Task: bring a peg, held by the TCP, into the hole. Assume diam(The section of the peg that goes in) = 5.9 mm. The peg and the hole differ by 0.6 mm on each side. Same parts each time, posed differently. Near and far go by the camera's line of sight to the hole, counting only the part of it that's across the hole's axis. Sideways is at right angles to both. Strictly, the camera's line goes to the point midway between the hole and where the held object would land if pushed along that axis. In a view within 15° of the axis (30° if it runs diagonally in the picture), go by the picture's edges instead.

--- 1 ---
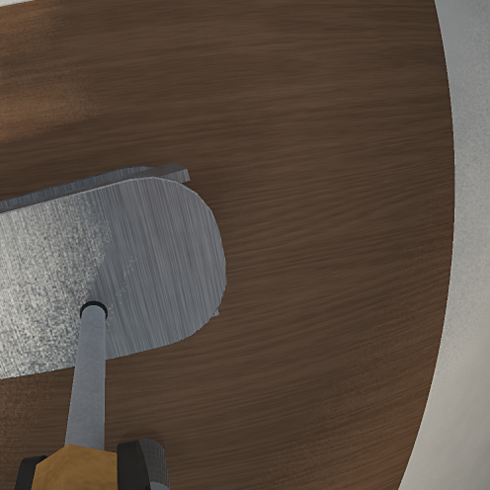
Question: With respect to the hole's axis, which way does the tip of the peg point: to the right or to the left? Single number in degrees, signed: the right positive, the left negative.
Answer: 0

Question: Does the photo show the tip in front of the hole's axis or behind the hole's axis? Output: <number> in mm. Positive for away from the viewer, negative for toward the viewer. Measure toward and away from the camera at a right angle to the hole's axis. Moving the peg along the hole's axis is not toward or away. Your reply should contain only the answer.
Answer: 0.0

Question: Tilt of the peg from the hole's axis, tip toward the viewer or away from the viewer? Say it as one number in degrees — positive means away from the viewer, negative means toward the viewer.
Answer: 0
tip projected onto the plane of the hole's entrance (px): (93, 313)
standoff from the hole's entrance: 1.3 mm

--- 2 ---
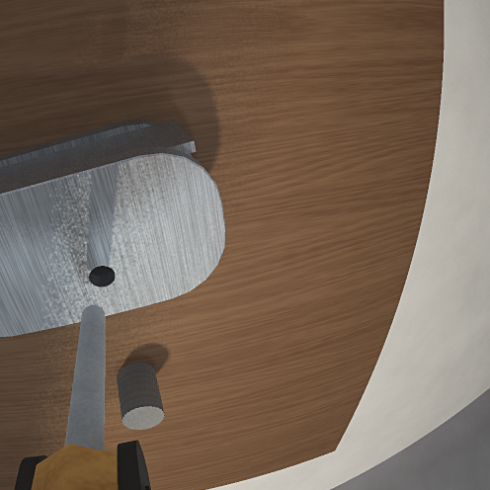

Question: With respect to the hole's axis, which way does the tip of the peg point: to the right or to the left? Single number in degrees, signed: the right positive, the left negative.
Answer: 3

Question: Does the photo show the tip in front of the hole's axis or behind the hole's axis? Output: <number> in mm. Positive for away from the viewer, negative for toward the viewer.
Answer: 3.0

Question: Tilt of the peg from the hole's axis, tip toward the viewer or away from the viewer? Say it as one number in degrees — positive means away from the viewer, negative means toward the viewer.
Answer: 17
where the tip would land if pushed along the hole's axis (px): (90, 286)
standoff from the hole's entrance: 12.1 mm

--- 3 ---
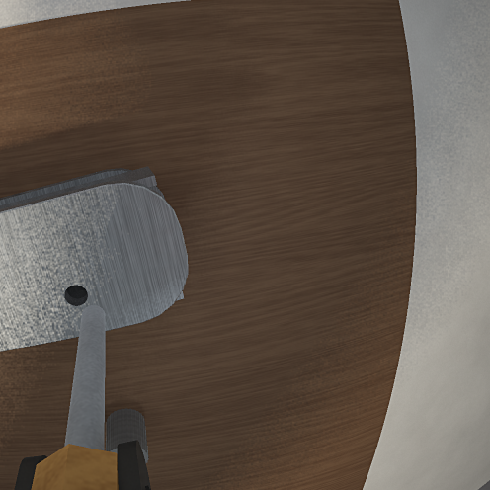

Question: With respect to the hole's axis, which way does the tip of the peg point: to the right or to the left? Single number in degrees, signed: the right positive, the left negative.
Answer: 0

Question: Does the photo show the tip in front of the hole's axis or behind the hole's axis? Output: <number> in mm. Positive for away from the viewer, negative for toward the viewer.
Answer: -5.5

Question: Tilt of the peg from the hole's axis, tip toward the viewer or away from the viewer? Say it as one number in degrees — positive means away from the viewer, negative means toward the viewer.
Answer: 2
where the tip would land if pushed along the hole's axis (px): (96, 281)
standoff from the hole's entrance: 22.4 mm

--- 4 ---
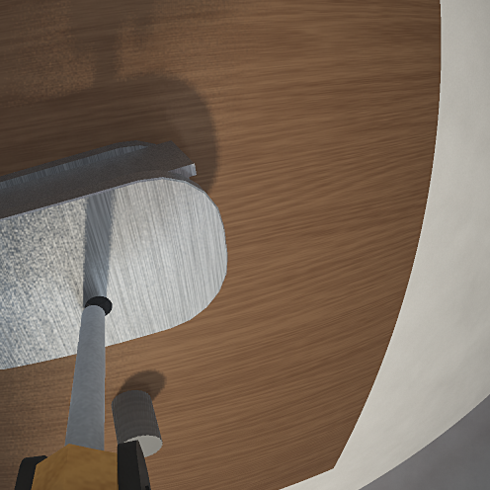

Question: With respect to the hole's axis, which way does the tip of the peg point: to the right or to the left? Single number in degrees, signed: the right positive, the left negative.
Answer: 5

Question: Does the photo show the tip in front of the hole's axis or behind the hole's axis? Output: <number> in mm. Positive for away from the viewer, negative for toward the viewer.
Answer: 0.2

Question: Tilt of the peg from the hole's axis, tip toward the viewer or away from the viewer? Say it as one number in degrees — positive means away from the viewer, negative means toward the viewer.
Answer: 14
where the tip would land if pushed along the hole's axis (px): (92, 308)
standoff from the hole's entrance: 2.8 mm

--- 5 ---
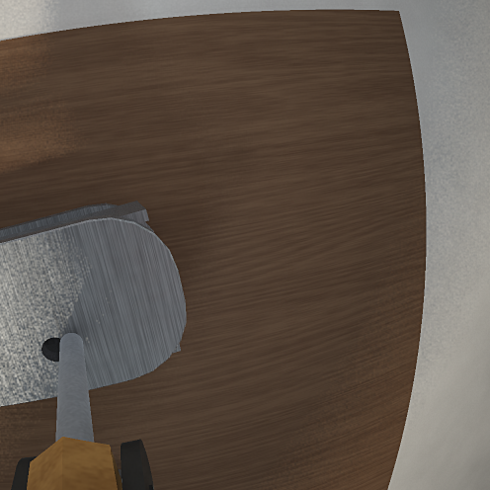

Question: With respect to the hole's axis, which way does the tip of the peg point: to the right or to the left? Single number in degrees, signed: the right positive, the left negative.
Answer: -2

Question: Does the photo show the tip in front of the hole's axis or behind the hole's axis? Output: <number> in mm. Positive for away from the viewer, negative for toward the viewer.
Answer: -2.6

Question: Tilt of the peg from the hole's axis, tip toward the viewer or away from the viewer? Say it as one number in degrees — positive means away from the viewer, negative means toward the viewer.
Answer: 5
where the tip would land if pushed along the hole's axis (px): (71, 342)
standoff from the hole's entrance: 0.4 mm

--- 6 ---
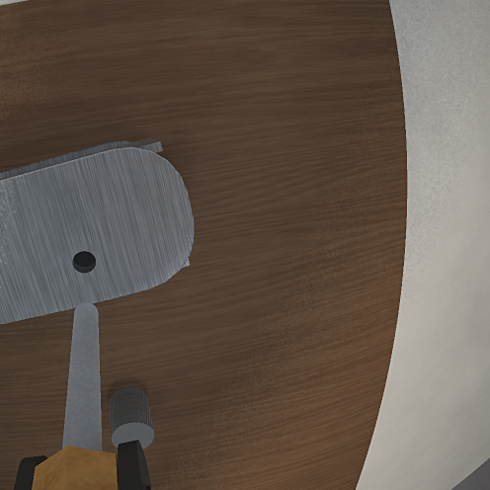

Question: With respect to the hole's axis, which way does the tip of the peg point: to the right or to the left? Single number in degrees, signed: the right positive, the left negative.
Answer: 0

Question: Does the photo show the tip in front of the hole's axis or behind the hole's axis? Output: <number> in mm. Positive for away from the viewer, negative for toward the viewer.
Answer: 4.3

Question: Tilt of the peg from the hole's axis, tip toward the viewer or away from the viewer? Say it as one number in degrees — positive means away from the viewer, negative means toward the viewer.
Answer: 1
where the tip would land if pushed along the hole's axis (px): (86, 275)
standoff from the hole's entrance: 25.8 mm

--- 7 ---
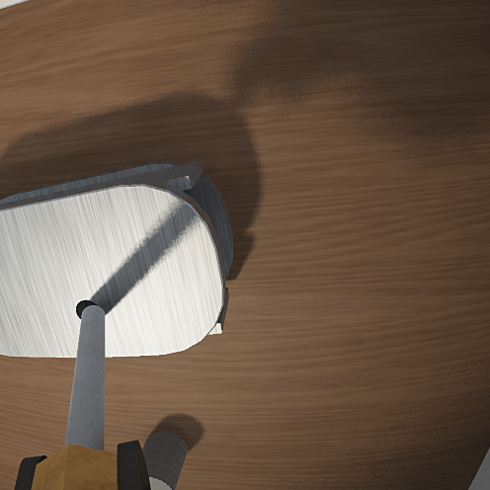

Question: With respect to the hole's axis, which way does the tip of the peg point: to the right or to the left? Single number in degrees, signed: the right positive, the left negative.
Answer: -14

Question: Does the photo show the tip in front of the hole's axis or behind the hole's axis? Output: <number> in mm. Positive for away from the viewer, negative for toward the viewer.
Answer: -2.1

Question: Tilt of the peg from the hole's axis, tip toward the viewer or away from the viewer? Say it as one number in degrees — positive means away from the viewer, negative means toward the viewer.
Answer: 16
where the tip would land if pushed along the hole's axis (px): (97, 310)
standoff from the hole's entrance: 2.6 mm

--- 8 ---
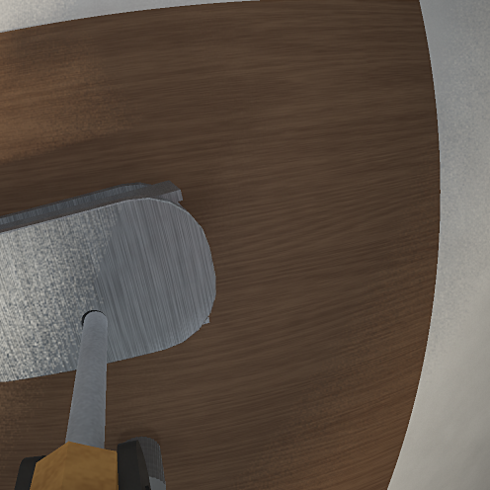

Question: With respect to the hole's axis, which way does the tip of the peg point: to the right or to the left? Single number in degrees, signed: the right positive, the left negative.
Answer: 1

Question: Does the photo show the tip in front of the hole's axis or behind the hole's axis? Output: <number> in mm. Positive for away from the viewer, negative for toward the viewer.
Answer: -4.7

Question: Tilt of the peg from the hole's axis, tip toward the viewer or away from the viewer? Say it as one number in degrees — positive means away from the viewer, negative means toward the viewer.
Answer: 2
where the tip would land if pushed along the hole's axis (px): (96, 306)
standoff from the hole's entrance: 9.7 mm
